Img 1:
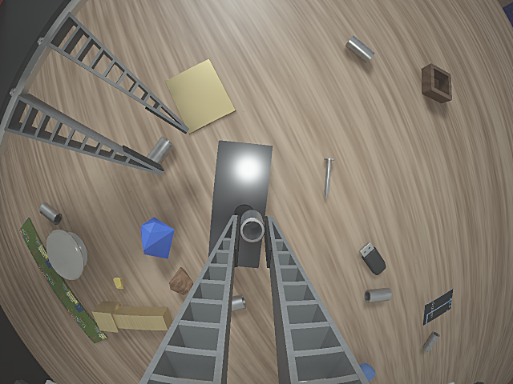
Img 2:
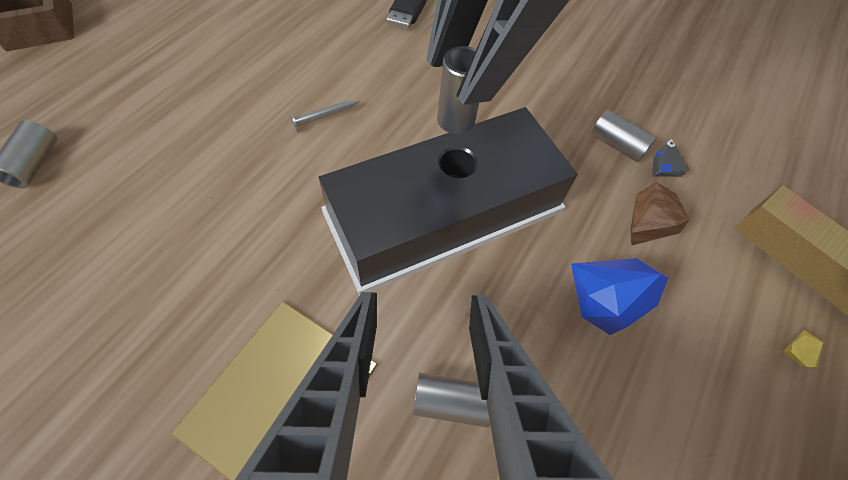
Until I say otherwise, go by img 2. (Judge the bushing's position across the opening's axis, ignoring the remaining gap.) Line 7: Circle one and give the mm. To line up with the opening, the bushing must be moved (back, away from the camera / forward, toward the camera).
Forward, toward the camera, 4 mm
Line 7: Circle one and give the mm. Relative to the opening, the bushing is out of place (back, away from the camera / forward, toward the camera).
Back, away from the camera, 4 mm
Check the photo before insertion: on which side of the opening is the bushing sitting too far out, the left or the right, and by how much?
The left, 4 mm
